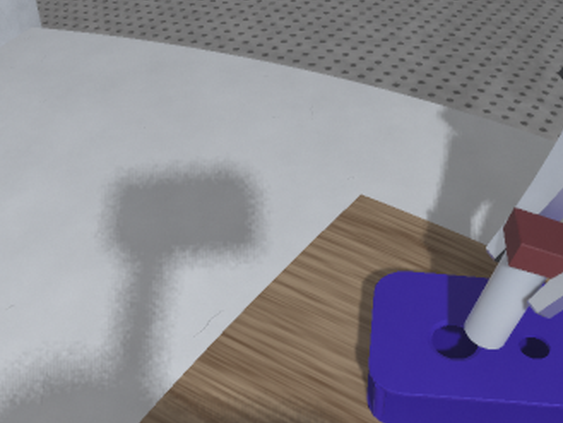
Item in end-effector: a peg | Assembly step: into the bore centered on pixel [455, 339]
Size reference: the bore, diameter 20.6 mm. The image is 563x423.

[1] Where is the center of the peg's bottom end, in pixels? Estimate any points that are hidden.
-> [485, 332]
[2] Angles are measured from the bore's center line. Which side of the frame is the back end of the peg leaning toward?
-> Right
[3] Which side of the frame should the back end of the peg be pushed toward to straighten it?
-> Left
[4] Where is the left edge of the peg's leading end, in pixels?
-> [464, 323]
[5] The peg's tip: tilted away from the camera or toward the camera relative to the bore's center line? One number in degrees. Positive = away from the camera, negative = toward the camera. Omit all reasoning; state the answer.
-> -4
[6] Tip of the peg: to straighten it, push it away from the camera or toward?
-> Away
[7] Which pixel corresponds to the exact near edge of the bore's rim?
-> [451, 357]
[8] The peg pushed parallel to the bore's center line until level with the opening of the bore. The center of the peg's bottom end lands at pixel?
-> [478, 357]
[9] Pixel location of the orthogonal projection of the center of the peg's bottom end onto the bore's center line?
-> [460, 313]
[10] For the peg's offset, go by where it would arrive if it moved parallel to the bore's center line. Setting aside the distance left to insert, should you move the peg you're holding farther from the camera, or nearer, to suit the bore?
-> Farther
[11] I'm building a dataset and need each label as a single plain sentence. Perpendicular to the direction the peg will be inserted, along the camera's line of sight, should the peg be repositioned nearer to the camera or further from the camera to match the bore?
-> It should be repositioned further from the camera.
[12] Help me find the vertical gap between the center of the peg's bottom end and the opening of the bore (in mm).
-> 17 mm
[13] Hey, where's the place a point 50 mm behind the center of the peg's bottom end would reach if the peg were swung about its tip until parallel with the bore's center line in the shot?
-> [507, 241]
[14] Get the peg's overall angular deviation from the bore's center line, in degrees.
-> 14°
